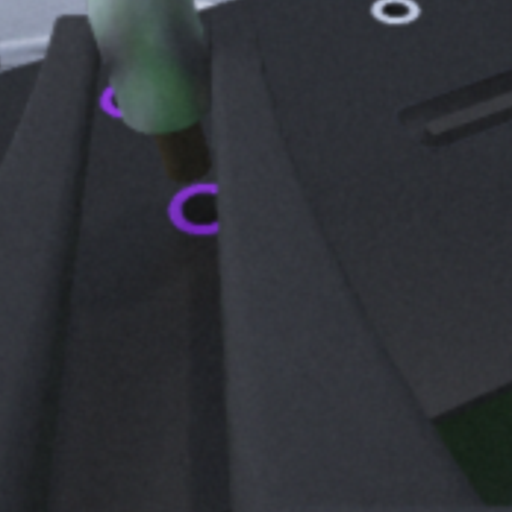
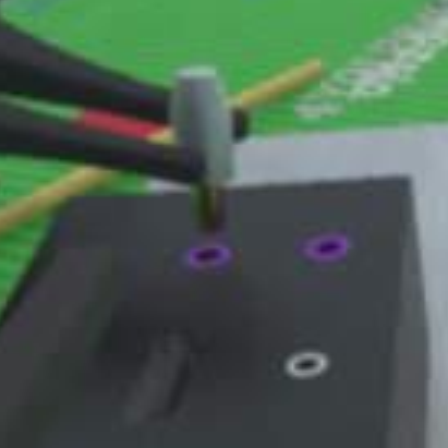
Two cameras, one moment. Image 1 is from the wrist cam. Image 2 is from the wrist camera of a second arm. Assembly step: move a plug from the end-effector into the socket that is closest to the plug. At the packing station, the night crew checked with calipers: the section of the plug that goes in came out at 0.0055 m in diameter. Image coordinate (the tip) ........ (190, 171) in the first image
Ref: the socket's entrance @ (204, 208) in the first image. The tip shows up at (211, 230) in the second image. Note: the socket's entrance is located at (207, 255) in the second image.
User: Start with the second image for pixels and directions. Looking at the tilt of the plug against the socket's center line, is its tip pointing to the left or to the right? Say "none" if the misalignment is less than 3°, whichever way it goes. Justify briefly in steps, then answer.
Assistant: Tip at (211, 230)
30 mm back along its center line: (197, 82)
If it were straight, that would be at (184, 88)
The difference has a component of 14.4 px to the right
At about 5.5 px/mm, that's 14.4 / 5.5 = 2.6 mm
Its top leans asin(2.6 / 30) = 5° that way, so its tip points to the left
So: Left
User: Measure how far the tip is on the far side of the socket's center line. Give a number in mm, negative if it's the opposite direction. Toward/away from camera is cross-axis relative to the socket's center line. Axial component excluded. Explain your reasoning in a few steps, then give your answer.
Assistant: The second image: tip at (211, 230), socket at (207, 255)
The first image: tip at (190, 171), socket at (204, 208)
Let g be the gap along the axis, d the offset away from the second image's camera, and s the offset to the right in the second image
s ≈ 1.7 mm
In the second image it looks 4.7 mm out along the axis: 0.89 g + 0.46 d = 4.7
In the first image it looks -1.2 mm across the axis (right is positive): -0.82 d - 0.57 s = -1.2
Solving: g = 5.1 mm, d = 0.3 mm
So: +0.3
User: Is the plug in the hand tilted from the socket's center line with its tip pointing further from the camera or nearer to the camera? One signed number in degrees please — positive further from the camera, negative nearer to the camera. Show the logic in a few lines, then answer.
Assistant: If it were straight, the plug would be seen about 63° from end-on
It's seen about 70° from end-on
Its top leans 70 - 63 = 7° further from the camera, so its tip points nearer to the camera
So: -7
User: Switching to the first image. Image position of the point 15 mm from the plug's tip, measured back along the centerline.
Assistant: (160, 72)
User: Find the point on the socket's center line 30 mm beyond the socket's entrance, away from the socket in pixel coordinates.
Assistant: (183, 0)
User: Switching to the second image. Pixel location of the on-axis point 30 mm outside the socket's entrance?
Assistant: (180, 116)
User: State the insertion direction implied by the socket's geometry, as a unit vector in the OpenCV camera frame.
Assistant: [0.05, 0.87, 0.49]
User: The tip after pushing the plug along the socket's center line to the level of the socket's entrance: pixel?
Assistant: (216, 253)
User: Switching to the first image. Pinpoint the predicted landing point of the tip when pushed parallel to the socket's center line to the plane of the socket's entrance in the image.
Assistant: (193, 202)
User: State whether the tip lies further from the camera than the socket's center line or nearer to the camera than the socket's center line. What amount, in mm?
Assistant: 1.2 mm further
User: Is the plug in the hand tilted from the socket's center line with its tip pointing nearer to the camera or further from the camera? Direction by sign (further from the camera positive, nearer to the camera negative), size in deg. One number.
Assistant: -1
